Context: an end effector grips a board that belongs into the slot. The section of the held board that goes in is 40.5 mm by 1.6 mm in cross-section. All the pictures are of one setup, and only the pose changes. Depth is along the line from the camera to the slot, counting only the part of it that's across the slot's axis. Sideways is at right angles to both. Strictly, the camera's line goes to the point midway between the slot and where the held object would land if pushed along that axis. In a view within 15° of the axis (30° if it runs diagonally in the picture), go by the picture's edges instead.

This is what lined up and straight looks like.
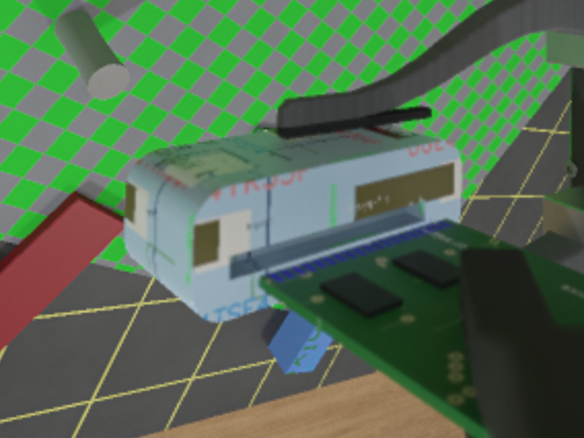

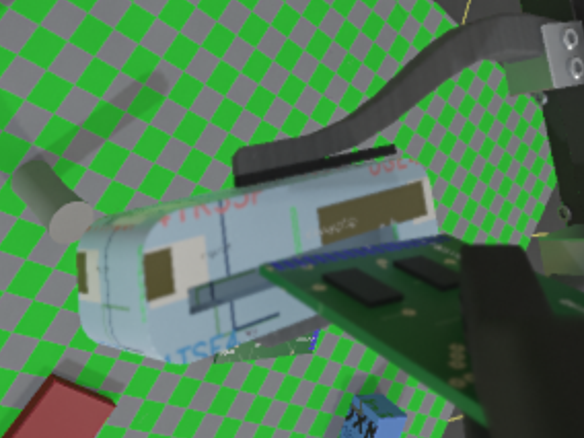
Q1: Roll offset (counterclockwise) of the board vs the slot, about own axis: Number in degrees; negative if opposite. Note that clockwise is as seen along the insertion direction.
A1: -7

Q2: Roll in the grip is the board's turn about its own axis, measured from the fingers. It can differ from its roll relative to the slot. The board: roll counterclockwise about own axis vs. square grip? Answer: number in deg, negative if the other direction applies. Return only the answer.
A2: -7

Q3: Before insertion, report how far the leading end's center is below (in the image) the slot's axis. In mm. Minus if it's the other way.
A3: -2.2

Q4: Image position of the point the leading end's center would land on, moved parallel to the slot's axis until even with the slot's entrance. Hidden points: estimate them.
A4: x=344, y=250

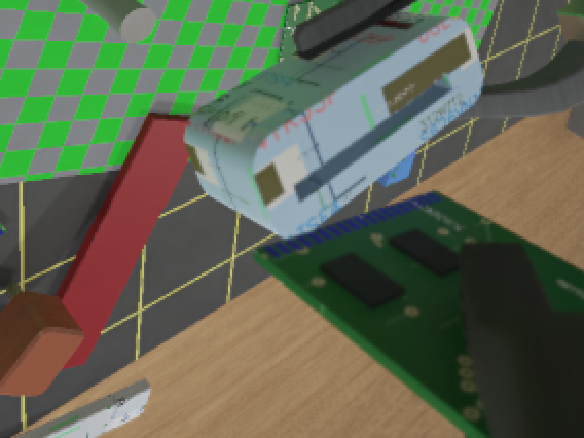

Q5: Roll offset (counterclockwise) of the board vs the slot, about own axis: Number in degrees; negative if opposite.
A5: -23

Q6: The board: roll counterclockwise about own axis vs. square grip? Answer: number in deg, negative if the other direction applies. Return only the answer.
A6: 0

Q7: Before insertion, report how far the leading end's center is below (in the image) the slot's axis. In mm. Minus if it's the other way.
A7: 16.0

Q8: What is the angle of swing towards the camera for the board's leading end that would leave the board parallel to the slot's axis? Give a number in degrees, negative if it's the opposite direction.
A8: -8

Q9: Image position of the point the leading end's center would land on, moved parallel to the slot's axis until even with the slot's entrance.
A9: x=304, y=196

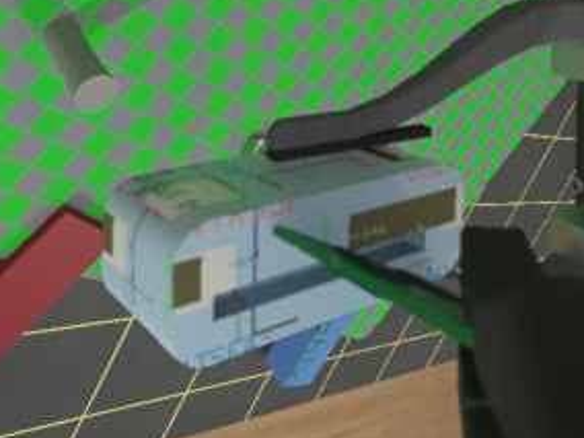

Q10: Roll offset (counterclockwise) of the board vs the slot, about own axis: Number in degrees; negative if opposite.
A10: -29

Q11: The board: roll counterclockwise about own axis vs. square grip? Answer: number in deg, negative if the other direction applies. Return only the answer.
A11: -29

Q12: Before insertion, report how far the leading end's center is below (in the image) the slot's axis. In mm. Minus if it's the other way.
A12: -3.6

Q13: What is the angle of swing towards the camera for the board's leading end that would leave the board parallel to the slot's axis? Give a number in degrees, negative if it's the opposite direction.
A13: 0

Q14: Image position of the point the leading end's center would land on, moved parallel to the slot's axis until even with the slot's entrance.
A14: x=360, y=260

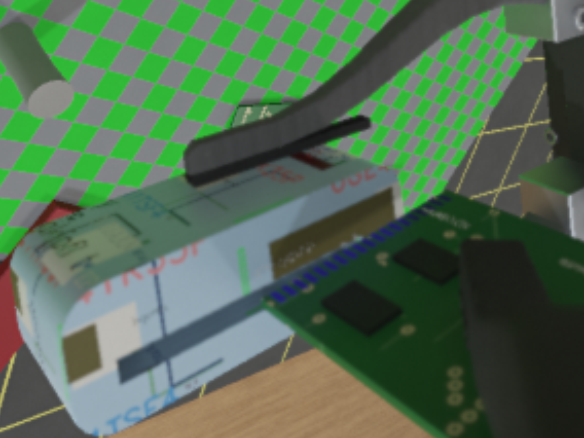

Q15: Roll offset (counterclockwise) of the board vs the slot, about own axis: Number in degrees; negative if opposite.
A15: 4

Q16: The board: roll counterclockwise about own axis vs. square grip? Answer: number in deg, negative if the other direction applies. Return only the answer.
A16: 13

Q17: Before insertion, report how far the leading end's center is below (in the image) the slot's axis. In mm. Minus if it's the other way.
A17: -16.3

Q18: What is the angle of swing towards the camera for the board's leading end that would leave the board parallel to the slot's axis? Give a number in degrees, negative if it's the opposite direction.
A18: 0

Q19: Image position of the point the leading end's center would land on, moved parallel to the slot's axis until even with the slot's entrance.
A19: x=357, y=239

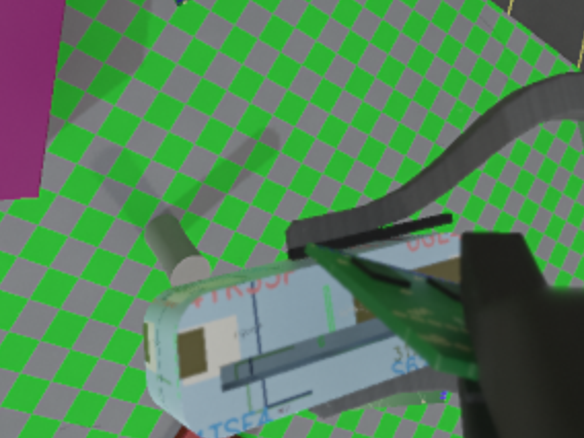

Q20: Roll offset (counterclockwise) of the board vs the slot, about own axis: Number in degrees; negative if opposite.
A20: -25

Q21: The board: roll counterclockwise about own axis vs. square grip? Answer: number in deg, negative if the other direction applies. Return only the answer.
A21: -21

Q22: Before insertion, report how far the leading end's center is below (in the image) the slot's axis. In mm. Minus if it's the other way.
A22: -11.9

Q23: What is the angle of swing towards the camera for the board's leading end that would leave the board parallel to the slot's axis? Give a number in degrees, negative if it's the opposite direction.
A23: 5

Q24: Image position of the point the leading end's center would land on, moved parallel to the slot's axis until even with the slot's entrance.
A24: x=389, y=274

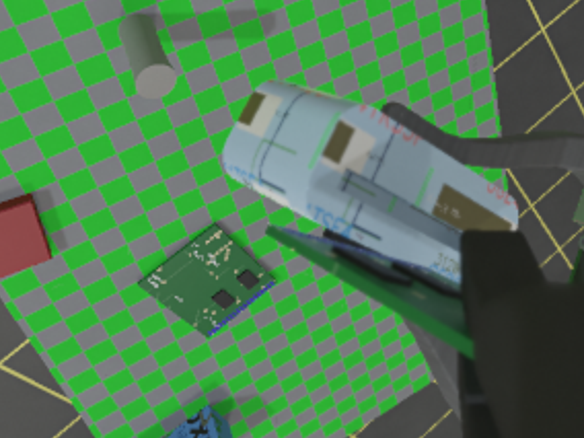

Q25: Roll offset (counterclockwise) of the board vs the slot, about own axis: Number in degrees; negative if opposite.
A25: 6

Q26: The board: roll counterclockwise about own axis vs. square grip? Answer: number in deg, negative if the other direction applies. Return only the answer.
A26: -26

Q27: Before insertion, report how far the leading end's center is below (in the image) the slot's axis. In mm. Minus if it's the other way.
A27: 9.7

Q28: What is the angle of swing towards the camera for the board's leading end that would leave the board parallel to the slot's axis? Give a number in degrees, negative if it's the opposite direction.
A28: -3

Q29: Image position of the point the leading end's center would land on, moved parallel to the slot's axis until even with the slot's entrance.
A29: x=341, y=245

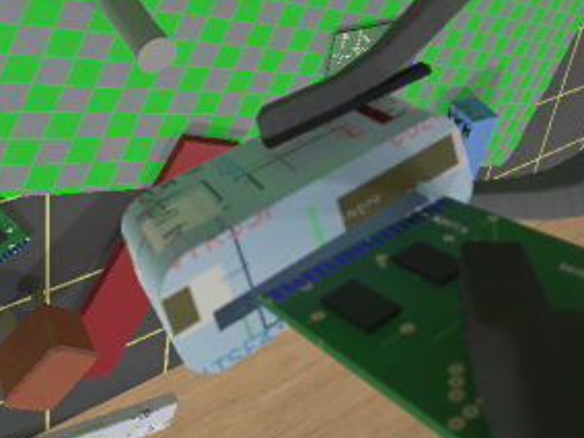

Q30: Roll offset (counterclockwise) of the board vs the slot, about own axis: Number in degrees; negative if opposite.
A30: -10

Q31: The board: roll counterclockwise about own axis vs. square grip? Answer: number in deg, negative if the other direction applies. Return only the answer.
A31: 11

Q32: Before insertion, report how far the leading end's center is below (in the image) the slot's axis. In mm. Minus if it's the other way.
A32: -4.0

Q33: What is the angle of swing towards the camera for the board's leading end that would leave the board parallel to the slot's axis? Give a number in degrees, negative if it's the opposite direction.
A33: -4

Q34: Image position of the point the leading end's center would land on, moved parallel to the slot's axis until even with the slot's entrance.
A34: x=352, y=237
